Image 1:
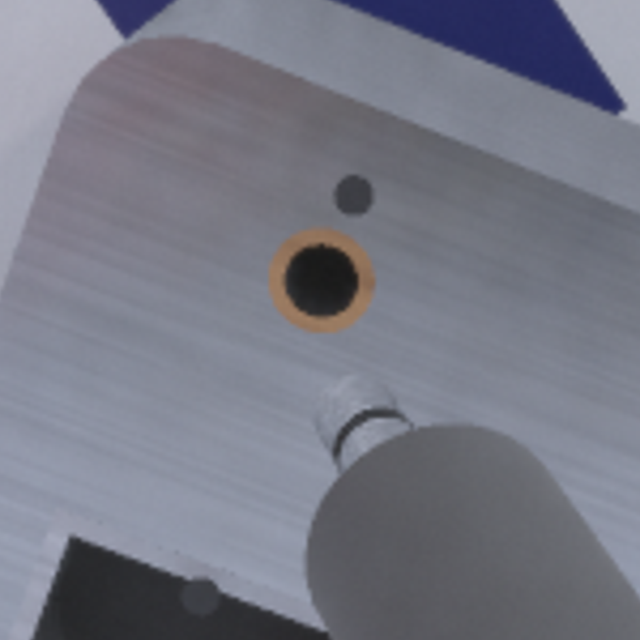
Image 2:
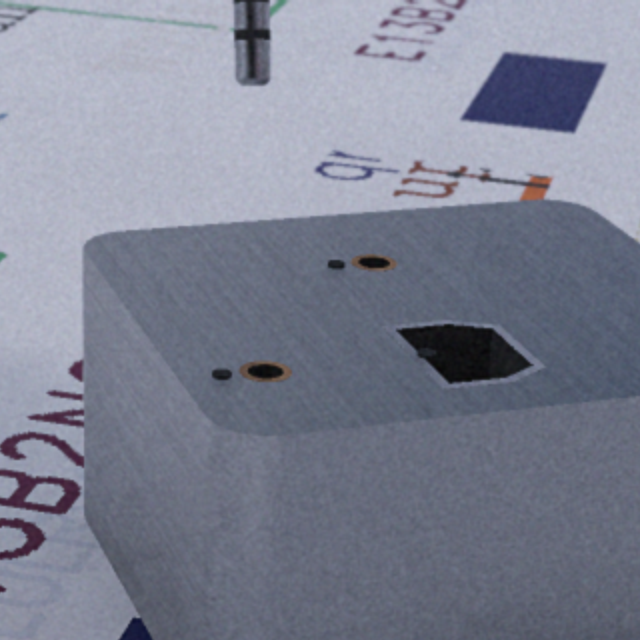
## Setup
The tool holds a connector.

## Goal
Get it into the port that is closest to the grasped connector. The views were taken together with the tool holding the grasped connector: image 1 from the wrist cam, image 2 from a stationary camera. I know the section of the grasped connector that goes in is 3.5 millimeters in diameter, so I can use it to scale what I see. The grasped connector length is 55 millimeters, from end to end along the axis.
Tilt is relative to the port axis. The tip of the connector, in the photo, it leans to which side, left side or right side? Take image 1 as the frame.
left
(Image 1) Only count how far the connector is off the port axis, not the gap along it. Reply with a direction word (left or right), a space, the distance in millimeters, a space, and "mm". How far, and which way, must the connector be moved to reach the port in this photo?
left 3.5 mm
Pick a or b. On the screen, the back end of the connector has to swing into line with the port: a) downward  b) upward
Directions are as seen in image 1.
b
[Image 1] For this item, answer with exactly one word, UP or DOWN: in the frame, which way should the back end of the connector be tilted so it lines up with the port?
UP
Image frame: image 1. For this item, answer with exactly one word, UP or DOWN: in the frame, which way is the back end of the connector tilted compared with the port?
DOWN
